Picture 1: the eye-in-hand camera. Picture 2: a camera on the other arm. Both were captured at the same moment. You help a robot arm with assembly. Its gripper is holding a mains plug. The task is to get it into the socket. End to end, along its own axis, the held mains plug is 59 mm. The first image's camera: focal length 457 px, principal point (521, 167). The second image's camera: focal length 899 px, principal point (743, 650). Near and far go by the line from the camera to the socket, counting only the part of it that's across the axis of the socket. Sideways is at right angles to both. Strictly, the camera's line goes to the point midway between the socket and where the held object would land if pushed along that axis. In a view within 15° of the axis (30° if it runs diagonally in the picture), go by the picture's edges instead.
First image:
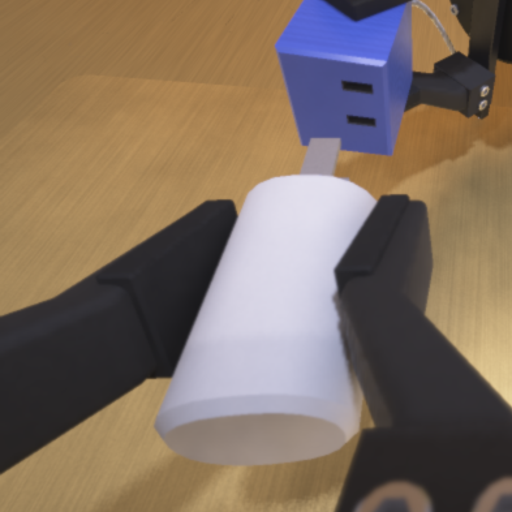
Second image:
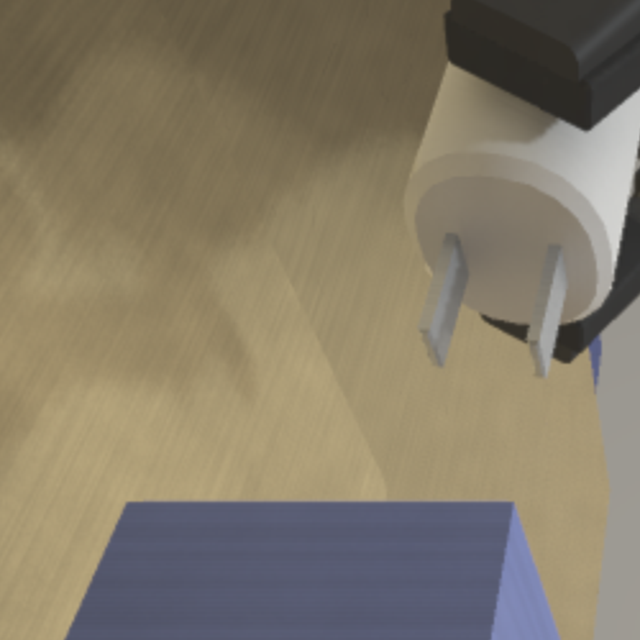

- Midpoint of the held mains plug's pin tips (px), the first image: (331, 160)
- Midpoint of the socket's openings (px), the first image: (359, 104)
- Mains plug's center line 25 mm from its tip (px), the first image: (310, 246)
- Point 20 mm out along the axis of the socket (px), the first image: (341, 155)
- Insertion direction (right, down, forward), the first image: [0.00, -0.74, 0.67]
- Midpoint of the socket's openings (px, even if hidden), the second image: (381, 545)
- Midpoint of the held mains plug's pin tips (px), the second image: (483, 356)
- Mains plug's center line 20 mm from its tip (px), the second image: (514, 235)
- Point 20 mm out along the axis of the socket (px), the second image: (417, 406)
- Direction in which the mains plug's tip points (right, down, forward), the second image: [-0.08, 0.91, -0.41]
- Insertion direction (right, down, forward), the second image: [0.00, 0.86, -0.51]
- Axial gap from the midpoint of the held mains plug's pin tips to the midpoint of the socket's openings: 27.7 mm
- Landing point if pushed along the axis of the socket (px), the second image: (443, 541)
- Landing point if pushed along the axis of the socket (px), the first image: (359, 86)

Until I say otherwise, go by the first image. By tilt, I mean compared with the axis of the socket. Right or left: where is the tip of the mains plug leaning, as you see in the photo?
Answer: left

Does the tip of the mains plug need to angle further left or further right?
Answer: Further right

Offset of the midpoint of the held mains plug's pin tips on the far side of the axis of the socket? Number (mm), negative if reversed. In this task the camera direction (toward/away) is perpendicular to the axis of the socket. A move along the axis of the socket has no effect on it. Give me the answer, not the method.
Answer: -6.5

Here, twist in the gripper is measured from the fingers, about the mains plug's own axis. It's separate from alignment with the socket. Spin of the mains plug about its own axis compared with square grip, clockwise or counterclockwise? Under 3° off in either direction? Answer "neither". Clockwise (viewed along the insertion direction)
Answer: Clockwise

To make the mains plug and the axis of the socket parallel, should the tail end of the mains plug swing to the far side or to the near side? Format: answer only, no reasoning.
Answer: Far side

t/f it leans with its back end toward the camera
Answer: true

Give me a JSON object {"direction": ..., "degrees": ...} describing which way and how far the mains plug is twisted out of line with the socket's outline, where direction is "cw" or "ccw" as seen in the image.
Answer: {"direction": "ccw", "degrees": 4}

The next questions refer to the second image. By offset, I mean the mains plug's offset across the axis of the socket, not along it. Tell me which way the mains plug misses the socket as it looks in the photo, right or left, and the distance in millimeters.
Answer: Right, 5.8 millimeters

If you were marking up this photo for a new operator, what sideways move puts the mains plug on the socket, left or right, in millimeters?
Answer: Left, 5.8 mm

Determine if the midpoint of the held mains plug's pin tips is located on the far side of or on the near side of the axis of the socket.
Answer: Near side

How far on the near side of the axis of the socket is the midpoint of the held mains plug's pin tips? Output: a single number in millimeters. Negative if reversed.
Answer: 3.3
